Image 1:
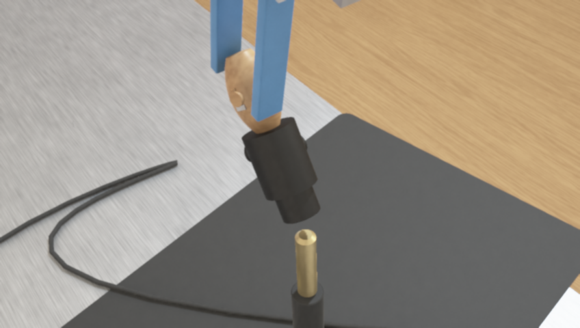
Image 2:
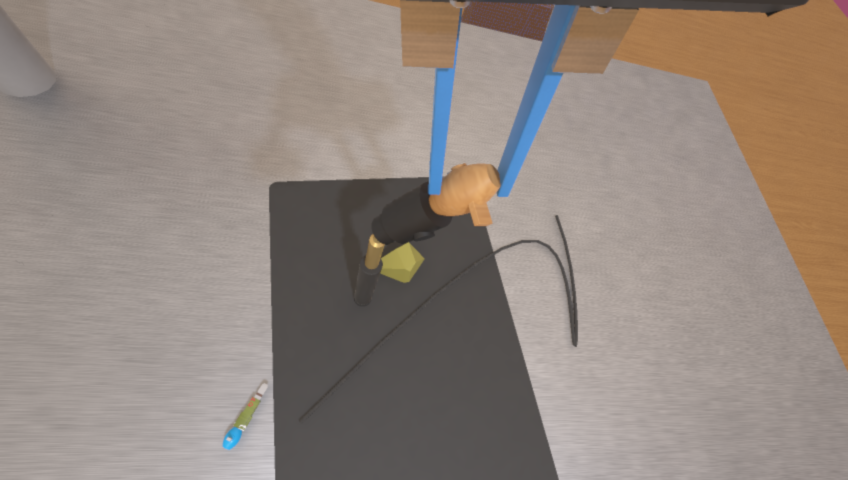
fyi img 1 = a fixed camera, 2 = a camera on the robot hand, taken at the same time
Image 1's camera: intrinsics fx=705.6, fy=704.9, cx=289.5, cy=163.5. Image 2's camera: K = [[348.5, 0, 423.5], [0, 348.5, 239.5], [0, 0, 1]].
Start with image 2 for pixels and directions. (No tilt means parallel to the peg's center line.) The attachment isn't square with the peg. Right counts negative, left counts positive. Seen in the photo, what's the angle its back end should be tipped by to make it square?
32.1°

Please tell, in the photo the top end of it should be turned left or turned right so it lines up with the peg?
left

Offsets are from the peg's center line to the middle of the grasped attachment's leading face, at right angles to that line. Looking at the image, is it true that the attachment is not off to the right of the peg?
No

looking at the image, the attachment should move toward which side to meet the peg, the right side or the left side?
the left side
